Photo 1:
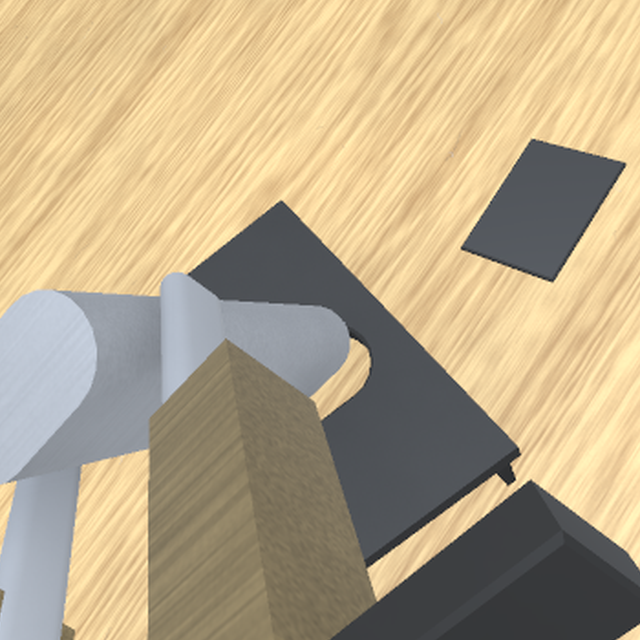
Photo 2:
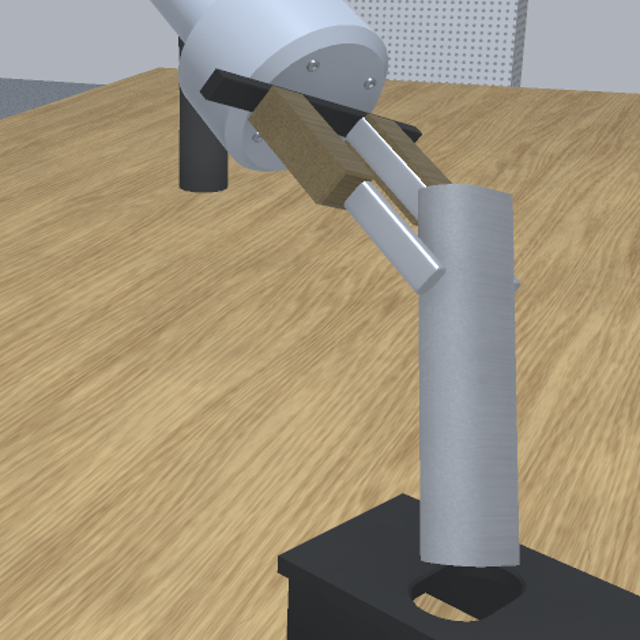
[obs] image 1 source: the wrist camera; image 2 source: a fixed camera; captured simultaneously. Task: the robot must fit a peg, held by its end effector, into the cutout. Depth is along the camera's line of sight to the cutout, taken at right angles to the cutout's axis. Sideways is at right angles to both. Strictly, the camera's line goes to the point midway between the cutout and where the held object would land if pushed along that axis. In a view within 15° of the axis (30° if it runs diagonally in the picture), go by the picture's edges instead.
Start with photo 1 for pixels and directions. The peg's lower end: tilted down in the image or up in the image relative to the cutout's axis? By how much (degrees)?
Up, 25°
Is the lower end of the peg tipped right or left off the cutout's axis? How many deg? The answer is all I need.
Right, 8°
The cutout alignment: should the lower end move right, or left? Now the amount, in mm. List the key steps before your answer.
Lower end at (294, 362), cutout at (304, 381)
Gap along the axis ≈ 10.7 mm
Pushed straight in, it lands at (305, 376)
Its miss has a component of 1.9 px right
Scale that way ≈ 3.3 px/mm
Offset = 1.9 / 3.3 = 0.6 mm
Answer: Left, 0.6 mm
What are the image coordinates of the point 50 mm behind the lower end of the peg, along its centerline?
(216, 369)
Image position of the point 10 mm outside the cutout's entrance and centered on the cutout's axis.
(293, 368)
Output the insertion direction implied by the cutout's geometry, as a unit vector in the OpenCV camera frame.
[0.44, 0.46, 0.77]
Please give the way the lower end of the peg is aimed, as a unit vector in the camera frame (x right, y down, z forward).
[0.52, 0.02, 0.86]
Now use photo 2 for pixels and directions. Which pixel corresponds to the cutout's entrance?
(466, 587)
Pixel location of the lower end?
(470, 562)
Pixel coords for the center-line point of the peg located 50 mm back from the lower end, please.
(468, 408)
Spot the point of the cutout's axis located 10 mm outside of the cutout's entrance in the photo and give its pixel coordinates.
(469, 561)
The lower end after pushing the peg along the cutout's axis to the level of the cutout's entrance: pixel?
(467, 590)
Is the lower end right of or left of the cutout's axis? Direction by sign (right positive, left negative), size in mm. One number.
0.3
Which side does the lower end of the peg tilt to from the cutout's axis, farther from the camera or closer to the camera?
Closer
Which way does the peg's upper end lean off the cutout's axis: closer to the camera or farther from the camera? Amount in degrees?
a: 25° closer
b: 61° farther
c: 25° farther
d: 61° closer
c
